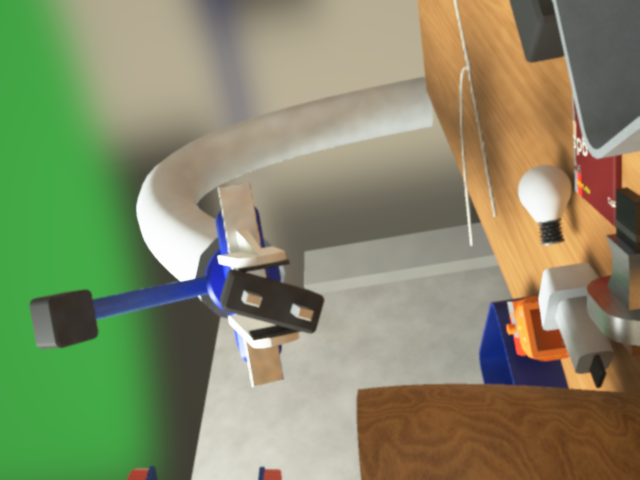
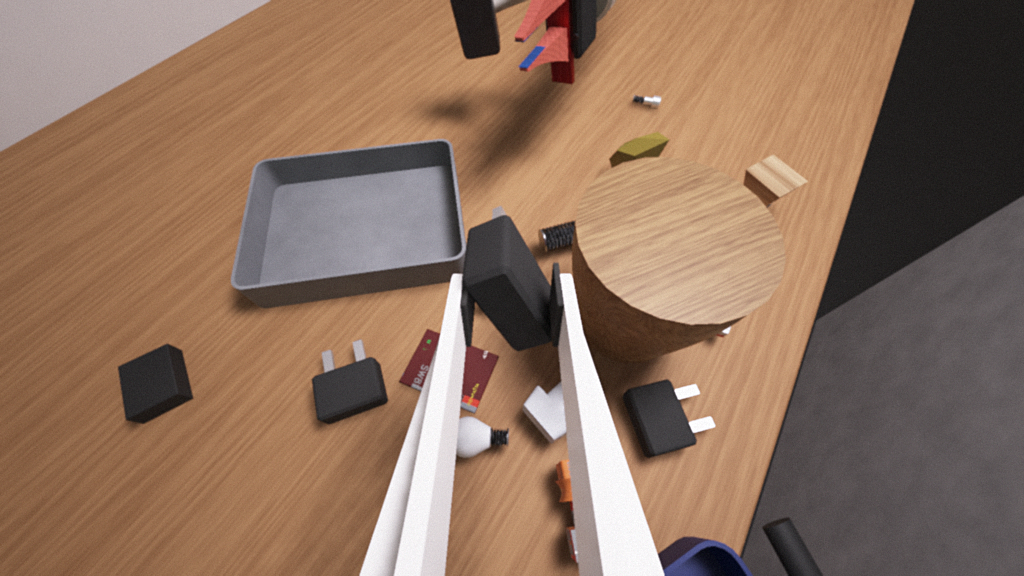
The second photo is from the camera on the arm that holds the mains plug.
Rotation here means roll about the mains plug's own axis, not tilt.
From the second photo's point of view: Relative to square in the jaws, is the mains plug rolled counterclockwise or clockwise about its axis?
Counterclockwise
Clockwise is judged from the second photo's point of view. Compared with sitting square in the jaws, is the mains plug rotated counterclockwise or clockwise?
Counterclockwise
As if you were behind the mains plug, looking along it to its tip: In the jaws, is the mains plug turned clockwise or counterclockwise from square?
Counterclockwise
